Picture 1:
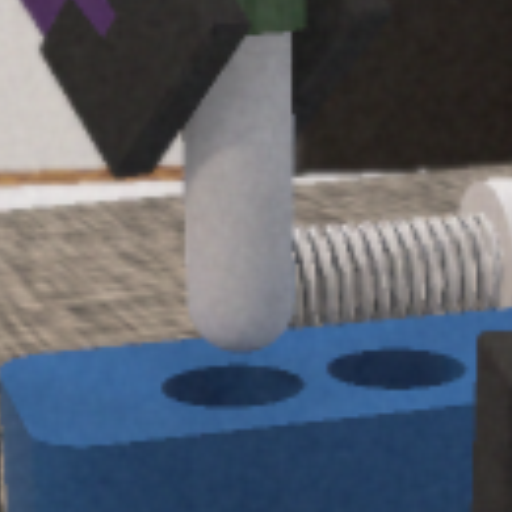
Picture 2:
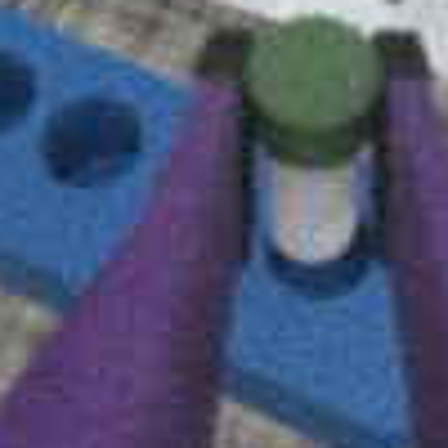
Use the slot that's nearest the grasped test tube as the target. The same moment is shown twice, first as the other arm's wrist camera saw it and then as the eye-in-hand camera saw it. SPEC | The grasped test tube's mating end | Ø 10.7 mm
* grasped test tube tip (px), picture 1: (242,350)
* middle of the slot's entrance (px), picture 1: (233,385)
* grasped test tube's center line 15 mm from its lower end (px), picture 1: (238,201)
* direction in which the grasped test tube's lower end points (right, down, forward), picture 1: [0.02, 0.96, 0.28]
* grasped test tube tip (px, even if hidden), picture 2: (311,235)
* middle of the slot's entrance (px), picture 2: (321,246)
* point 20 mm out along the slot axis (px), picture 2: (322,179)
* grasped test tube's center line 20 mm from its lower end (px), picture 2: (312,165)
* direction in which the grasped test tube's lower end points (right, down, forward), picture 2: [-0.01, 0.53, 0.85]
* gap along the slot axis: 3.5 mm
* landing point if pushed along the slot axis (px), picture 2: (311,245)
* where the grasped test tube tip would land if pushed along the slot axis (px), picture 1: (242,383)
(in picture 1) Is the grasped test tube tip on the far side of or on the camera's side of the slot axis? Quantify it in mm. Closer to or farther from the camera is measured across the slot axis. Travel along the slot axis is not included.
0.7 mm to the far side
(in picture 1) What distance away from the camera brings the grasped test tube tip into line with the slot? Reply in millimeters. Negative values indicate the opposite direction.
-0.7
